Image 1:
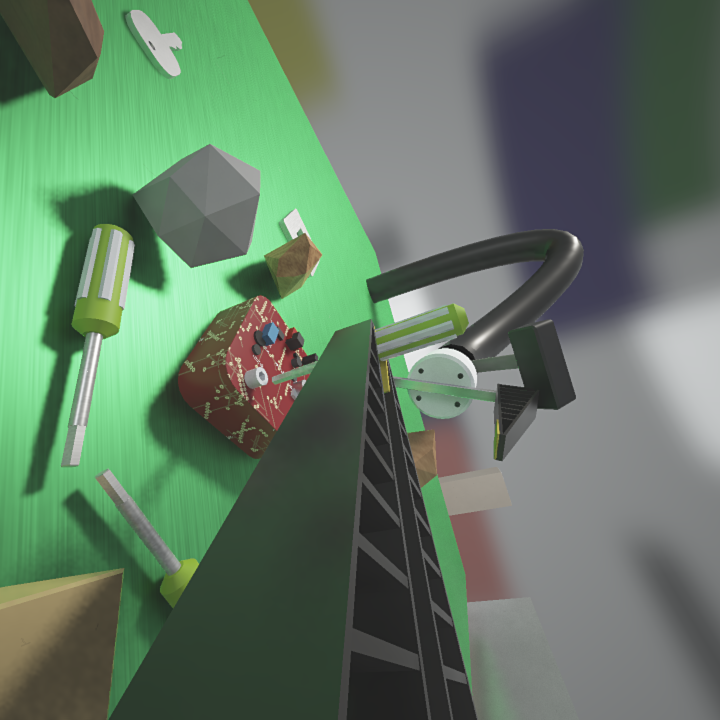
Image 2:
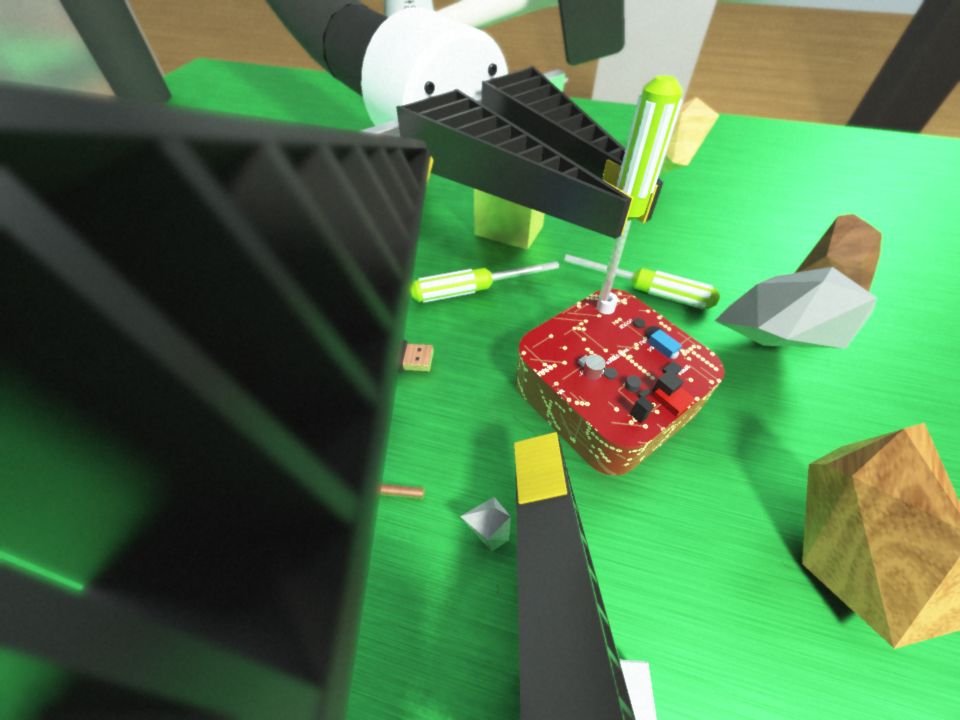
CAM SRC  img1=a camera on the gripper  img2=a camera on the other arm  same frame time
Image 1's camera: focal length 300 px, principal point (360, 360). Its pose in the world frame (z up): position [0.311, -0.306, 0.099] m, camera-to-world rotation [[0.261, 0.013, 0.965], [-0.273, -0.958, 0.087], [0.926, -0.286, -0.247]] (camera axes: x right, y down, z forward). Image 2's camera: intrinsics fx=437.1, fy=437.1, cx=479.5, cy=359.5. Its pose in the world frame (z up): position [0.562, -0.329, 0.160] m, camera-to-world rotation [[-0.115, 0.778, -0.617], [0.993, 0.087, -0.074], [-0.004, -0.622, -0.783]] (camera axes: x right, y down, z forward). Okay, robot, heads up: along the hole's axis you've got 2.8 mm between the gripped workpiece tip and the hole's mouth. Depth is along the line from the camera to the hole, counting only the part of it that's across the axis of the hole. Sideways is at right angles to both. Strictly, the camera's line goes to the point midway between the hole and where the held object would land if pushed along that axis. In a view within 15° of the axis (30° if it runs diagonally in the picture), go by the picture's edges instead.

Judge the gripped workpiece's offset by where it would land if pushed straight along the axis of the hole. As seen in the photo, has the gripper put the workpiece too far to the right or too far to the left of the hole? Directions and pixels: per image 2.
It has put it too far to the left.

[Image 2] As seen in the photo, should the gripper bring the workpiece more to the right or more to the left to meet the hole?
It should bring it more to the right.

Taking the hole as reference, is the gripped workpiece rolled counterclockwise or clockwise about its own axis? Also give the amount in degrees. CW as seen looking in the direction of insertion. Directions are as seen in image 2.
Can't tell exactly from this view: probably between 16 degrees clockwise and 22 degrees counterclockwise. I'd look again from closer, or from another side.

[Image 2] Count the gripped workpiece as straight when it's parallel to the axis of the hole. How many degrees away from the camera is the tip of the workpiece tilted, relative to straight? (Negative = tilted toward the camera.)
-4°

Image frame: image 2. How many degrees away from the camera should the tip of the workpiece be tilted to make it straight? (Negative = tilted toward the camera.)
4°

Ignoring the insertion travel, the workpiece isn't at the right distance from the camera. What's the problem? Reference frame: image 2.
It's too close to the camera.

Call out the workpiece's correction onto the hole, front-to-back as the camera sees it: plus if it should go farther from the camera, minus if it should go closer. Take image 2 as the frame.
+4.1 mm
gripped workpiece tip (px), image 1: (274, 380)
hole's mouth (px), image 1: (262, 376)
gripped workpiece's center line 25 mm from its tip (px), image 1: (325, 363)
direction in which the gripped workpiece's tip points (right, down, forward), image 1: [-0.90, 0.29, 0.32]
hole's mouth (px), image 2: (608, 298)
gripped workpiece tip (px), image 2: (603, 298)
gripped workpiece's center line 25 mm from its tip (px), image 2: (618, 246)
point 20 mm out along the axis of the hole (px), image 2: (619, 261)
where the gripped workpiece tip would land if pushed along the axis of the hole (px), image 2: (602, 303)
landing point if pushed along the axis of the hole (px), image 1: (268, 382)

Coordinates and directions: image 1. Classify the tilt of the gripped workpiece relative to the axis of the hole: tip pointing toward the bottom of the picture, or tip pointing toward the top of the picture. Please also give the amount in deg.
down, 1 degree
